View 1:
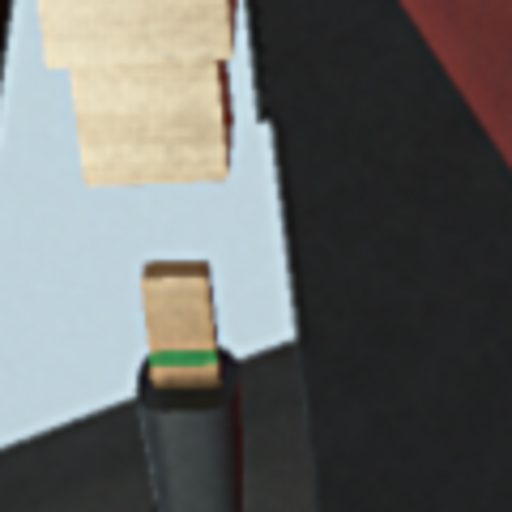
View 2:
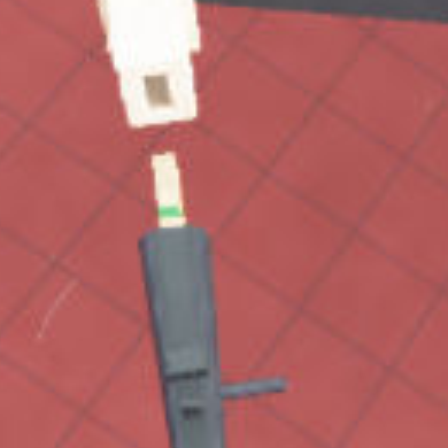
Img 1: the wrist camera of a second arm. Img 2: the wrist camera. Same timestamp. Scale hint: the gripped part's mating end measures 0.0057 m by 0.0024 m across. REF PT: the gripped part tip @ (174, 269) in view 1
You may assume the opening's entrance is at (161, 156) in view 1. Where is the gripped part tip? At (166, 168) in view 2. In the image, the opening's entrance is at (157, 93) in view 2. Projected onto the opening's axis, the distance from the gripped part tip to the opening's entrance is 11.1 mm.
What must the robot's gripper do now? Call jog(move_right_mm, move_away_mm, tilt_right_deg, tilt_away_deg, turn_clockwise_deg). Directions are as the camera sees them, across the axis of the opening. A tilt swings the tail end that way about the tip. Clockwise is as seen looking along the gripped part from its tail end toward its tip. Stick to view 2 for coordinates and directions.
jog(0.0, 0.0, 0, 0, 0)
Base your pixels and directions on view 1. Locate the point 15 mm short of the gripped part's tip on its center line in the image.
(191, 415)
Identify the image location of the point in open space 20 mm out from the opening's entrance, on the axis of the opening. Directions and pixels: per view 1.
(185, 356)
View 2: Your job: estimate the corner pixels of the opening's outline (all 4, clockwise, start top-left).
(140, 77), (166, 74), (173, 108), (148, 112)
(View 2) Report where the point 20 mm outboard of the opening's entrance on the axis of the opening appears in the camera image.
(173, 232)
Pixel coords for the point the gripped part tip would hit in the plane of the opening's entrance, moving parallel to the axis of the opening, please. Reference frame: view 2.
(157, 93)
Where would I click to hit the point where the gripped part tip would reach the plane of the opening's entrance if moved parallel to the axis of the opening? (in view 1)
(161, 156)
